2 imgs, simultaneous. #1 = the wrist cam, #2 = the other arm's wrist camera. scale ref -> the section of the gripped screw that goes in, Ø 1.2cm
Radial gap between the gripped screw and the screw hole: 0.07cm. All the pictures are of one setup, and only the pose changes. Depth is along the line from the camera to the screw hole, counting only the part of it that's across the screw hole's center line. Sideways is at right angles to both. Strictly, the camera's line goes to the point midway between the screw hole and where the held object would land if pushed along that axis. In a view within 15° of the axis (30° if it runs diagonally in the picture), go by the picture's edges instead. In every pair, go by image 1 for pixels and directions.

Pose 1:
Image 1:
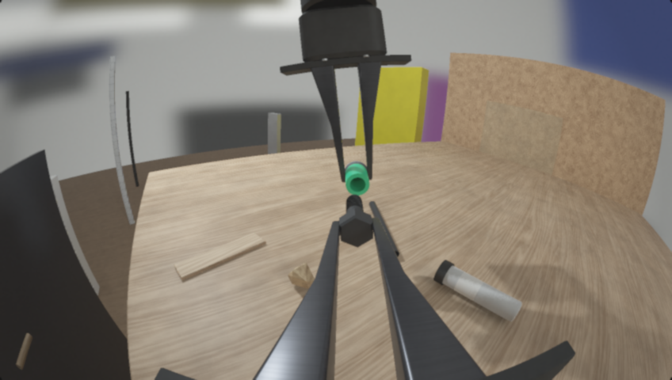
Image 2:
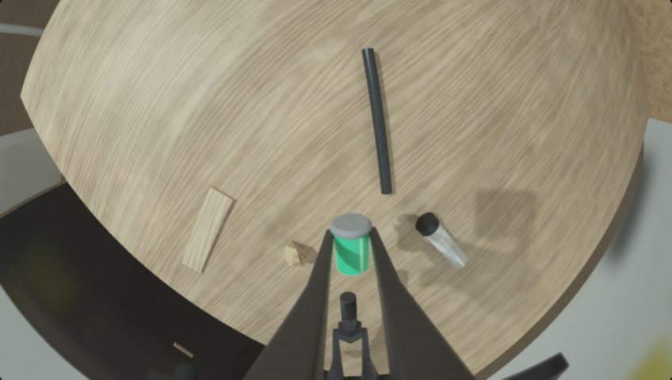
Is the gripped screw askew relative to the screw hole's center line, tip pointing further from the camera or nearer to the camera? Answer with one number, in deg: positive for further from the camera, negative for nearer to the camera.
4

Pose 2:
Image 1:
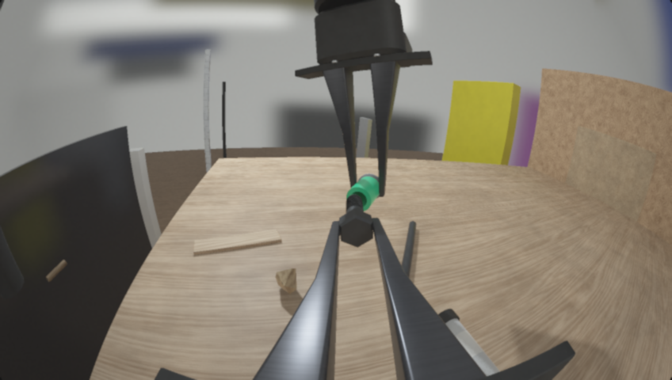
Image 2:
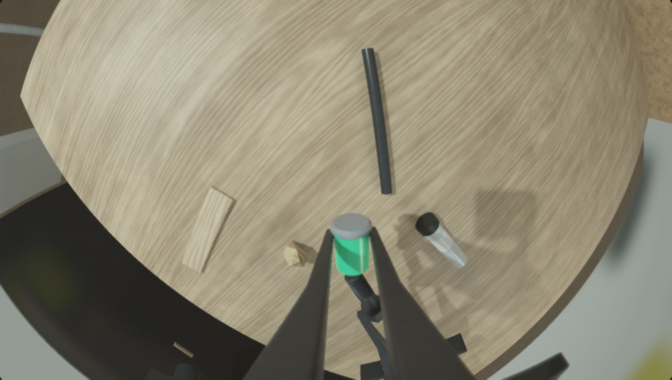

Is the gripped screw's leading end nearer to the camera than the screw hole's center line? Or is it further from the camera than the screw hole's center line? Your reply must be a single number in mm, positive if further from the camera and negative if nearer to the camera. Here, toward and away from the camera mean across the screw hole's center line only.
-1

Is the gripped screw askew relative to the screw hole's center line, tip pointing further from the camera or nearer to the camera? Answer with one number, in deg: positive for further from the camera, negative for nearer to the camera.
16

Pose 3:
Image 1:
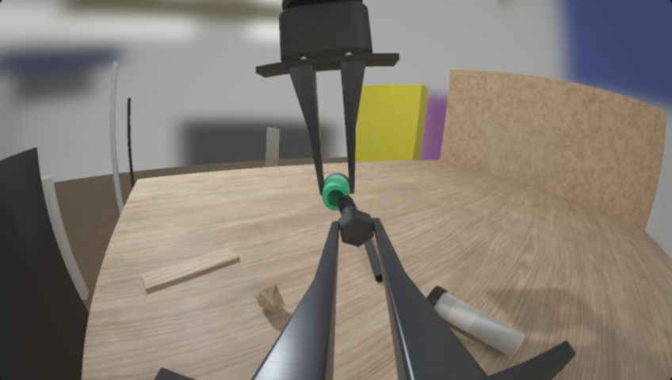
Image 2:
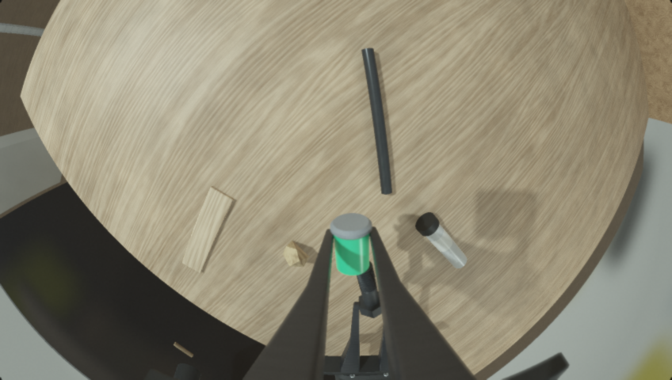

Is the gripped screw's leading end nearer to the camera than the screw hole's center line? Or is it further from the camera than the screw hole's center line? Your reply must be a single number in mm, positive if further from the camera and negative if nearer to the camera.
1

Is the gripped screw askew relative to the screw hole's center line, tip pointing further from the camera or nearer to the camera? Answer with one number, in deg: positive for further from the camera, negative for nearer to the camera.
1

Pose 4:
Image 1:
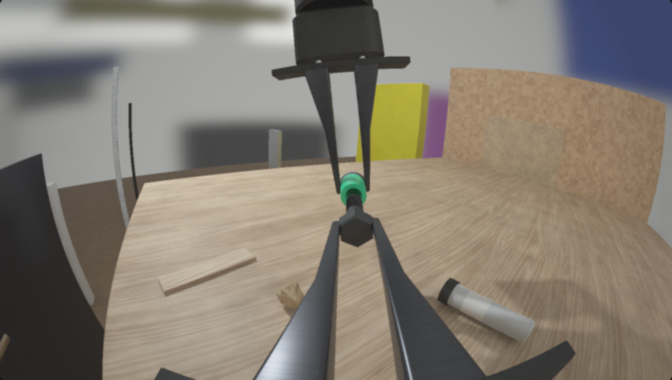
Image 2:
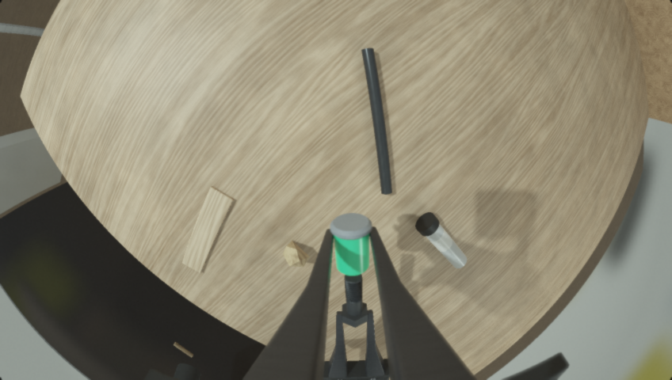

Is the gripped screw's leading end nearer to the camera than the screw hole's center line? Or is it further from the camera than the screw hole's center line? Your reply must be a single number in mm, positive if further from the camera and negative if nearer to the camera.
0

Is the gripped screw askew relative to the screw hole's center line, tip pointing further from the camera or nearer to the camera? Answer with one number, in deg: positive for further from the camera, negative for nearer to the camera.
0
